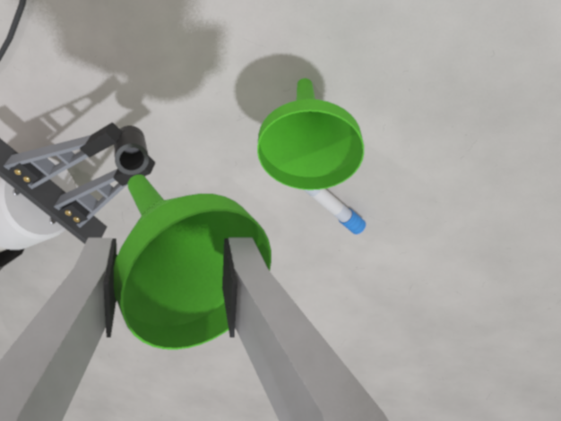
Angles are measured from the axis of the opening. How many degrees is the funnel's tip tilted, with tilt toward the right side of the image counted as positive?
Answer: -13°
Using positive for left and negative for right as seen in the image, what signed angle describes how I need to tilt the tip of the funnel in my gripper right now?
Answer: -13°
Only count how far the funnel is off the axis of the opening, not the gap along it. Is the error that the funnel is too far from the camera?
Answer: No
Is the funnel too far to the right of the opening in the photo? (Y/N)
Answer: Y
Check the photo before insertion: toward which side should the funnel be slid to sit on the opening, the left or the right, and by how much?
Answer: The left, 1 mm
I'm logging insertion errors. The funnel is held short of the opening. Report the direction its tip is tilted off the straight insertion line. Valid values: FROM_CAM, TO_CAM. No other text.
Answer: TO_CAM
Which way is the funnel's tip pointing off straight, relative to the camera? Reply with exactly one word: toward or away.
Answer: toward
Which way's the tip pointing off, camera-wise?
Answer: Toward the camera.
